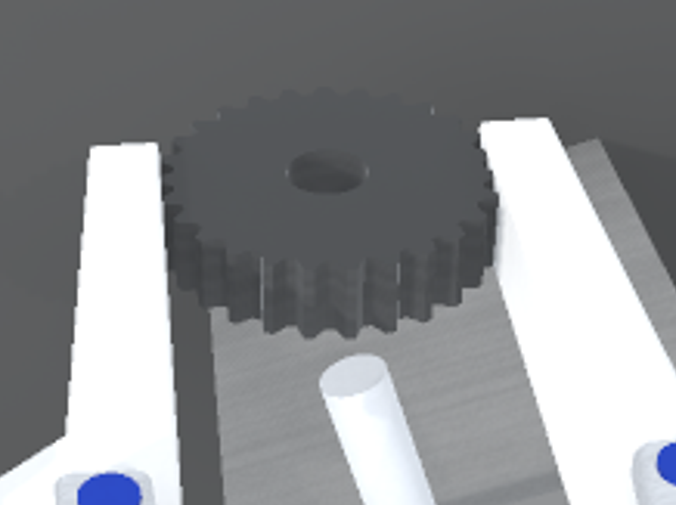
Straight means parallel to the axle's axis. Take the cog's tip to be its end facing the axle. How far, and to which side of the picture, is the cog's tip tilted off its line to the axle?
16° to the left
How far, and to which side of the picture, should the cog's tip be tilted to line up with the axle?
16° to the right
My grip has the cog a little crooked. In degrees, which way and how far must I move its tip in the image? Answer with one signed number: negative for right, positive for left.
-16°
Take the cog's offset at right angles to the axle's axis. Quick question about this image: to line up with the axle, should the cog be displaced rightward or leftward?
It should be displaced leftward.
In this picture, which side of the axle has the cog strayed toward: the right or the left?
It has strayed toward the right.
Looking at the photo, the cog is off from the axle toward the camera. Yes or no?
Yes
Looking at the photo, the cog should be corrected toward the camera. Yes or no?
No
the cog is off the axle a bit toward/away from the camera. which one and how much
toward, 4 mm
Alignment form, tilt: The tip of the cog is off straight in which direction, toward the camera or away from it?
The tip is off straight by 7° away from the camera.
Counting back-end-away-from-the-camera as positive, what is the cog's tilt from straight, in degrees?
-7 degrees
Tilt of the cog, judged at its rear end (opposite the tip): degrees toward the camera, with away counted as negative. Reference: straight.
7°
